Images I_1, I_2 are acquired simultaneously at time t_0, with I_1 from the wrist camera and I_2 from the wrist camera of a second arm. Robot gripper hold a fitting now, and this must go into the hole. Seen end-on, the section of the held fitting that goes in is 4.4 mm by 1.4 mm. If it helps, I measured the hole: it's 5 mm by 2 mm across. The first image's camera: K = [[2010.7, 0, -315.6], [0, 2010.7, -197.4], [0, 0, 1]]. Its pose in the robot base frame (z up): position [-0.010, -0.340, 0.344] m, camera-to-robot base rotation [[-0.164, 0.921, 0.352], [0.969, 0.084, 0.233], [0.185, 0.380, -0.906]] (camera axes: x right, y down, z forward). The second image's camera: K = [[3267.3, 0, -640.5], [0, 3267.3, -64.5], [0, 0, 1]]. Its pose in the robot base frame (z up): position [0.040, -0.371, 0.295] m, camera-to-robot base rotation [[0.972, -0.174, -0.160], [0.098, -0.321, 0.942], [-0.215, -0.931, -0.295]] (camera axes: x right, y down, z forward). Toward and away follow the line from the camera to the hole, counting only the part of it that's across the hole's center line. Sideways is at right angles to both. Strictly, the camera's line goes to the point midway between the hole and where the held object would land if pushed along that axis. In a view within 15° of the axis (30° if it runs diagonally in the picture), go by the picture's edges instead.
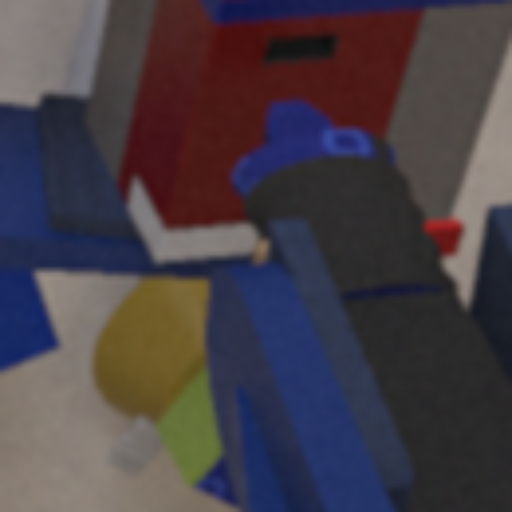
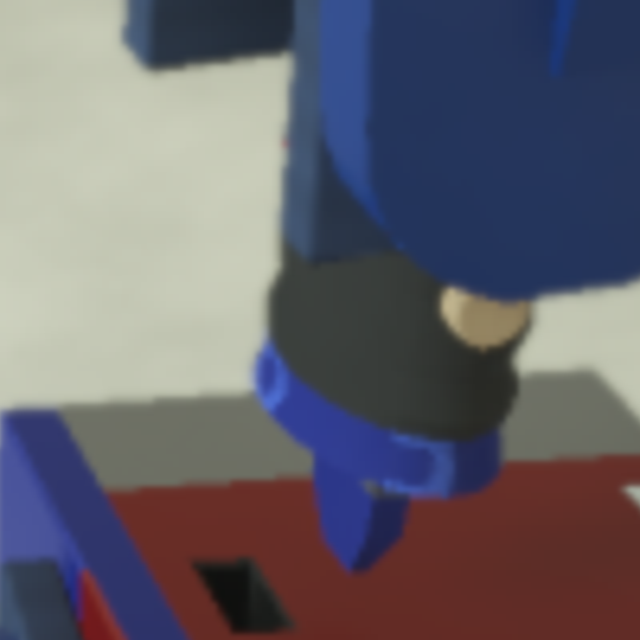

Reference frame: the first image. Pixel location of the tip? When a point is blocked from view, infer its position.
(286, 104)
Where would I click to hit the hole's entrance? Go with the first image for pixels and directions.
(301, 48)
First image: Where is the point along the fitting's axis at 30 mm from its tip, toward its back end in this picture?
(451, 489)
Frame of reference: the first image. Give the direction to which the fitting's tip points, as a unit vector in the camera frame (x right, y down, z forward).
[-0.08, -0.62, 0.78]
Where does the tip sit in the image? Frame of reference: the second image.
(345, 556)
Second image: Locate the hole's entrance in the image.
(243, 595)
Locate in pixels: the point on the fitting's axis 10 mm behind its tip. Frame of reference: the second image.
(396, 306)
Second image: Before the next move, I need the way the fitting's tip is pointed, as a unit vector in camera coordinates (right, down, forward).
[-0.06, 0.92, 0.38]
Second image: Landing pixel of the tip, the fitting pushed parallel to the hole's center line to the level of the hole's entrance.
(343, 607)
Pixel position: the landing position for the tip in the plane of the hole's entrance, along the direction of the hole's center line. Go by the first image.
(273, 85)
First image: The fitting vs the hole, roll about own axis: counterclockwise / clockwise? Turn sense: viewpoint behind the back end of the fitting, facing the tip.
counterclockwise
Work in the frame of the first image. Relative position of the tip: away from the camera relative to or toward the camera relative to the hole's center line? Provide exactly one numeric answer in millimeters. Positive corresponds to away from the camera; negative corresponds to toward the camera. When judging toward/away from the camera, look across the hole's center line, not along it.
1.7
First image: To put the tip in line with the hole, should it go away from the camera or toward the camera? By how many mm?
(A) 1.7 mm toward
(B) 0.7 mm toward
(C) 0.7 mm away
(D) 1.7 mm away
A
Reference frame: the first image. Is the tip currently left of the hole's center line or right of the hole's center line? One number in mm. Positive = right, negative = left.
-3.0
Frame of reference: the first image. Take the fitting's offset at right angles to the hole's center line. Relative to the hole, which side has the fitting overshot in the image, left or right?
Left
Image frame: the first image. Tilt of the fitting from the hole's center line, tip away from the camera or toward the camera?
toward
